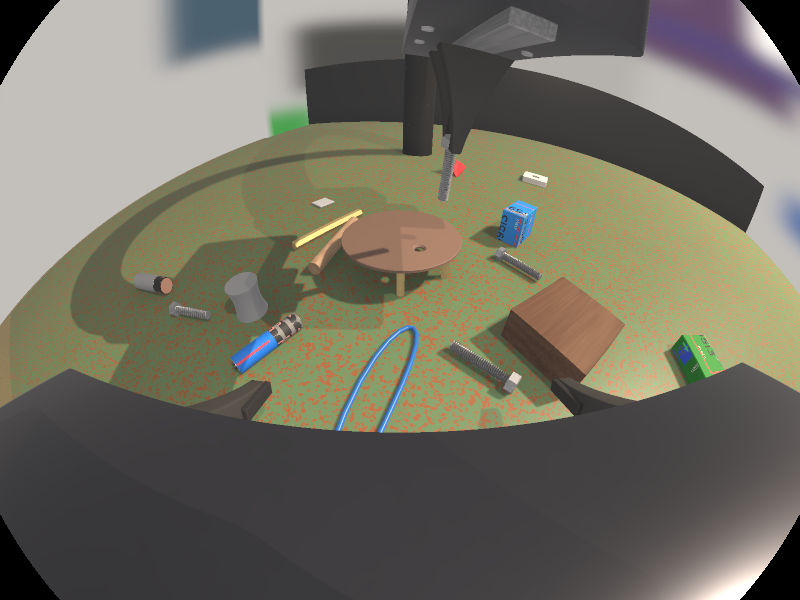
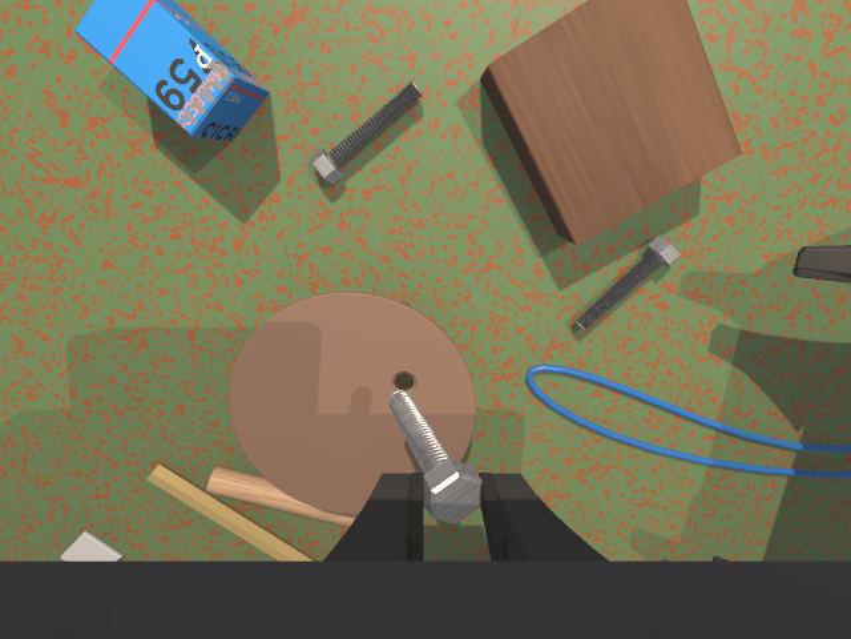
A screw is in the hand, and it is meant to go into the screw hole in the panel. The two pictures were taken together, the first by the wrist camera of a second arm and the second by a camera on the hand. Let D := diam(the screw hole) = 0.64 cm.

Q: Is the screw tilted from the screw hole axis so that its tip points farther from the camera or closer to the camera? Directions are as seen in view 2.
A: farther
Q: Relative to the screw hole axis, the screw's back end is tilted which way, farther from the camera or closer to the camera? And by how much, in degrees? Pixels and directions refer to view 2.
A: 2.5° closer
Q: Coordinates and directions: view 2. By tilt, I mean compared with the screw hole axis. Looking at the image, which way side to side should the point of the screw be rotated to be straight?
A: Right
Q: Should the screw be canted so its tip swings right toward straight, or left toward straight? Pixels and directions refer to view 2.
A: Right
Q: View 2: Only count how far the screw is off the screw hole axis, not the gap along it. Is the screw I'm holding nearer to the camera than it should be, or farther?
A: It's nearer than it should be.
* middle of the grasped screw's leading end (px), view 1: (442, 198)
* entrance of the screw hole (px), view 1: (419, 247)
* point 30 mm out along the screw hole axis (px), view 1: (421, 203)
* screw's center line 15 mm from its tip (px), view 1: (446, 177)
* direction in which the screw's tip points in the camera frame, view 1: [-0.02, 0.50, 0.87]
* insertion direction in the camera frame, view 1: [-0.01, 0.74, 0.67]
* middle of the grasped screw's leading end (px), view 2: (399, 400)
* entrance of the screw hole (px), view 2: (403, 383)
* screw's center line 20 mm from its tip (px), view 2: (424, 442)
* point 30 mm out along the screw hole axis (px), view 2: (399, 433)
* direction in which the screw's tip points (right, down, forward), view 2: [-0.30, -0.29, 0.91]
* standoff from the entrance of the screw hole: 33.8 mm
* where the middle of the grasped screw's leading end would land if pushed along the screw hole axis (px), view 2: (405, 349)
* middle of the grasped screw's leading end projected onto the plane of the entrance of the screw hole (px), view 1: (438, 248)
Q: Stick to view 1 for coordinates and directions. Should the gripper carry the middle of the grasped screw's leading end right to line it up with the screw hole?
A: no
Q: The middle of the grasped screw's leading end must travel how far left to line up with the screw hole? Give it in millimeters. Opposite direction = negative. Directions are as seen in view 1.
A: 11.8
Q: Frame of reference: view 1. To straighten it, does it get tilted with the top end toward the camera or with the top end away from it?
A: Top away
